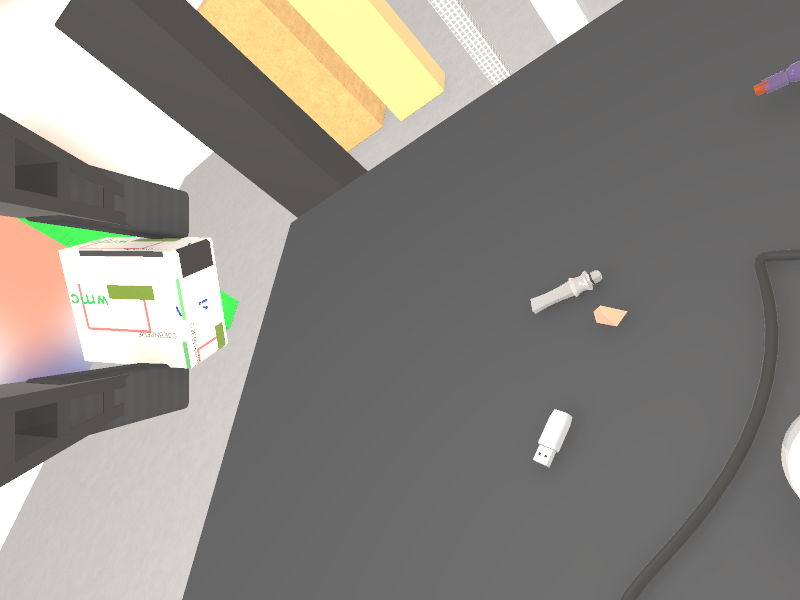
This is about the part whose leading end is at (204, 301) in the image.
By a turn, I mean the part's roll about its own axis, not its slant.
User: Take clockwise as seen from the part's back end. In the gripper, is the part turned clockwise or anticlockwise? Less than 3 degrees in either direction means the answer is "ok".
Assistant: clockwise
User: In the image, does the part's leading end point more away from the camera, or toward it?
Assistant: toward
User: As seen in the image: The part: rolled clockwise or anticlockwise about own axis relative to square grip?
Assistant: anticlockwise
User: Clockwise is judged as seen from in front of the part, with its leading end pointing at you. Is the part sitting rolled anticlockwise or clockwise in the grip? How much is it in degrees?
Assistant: 18 degrees anticlockwise
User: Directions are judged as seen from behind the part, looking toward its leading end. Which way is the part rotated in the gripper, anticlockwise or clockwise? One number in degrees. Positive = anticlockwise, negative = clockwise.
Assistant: -18
